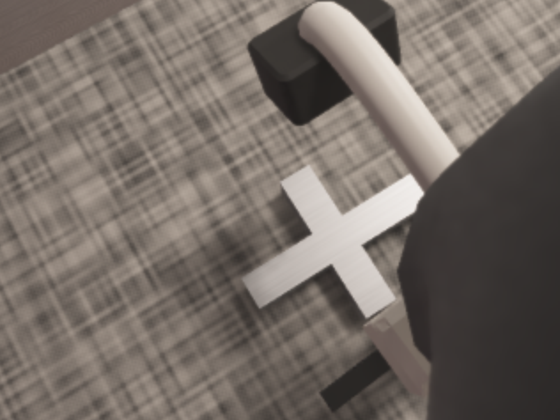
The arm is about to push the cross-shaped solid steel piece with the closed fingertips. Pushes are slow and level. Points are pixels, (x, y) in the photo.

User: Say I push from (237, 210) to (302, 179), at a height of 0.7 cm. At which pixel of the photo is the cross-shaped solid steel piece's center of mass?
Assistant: (335, 242)

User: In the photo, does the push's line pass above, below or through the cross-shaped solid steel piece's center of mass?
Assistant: Above it

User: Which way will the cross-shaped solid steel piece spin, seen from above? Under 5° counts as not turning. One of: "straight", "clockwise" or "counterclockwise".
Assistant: clockwise
